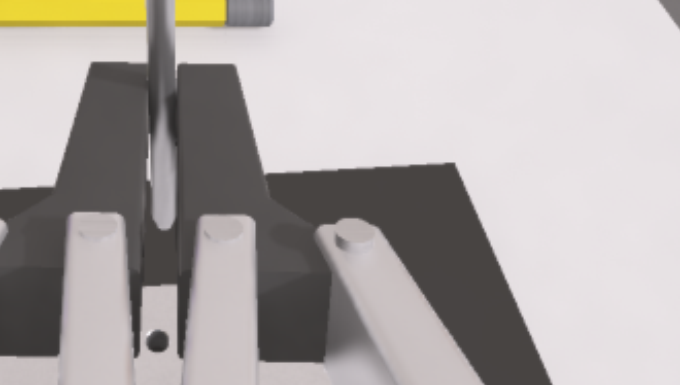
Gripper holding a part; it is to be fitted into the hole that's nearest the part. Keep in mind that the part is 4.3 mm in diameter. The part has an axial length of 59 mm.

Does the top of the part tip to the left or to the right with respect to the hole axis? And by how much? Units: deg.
left, 1°
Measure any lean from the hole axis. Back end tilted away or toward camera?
away
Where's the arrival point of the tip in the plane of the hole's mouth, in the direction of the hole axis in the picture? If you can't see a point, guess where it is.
(162, 336)
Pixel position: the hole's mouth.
(157, 340)
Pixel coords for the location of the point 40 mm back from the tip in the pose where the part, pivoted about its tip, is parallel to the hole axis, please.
(167, 54)
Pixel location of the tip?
(164, 223)
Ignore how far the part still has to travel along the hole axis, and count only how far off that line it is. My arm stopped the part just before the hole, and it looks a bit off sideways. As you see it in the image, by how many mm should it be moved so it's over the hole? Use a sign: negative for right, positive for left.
+1.0 mm
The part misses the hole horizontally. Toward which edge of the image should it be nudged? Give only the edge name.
left
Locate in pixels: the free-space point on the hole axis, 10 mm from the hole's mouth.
(157, 311)
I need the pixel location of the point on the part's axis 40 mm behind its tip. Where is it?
(161, 47)
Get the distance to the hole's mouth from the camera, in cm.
19.8 cm
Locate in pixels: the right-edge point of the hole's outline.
(169, 341)
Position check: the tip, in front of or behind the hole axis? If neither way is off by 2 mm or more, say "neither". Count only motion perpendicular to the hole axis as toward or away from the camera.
neither
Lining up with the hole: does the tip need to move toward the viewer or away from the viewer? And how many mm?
toward, 1.0 mm
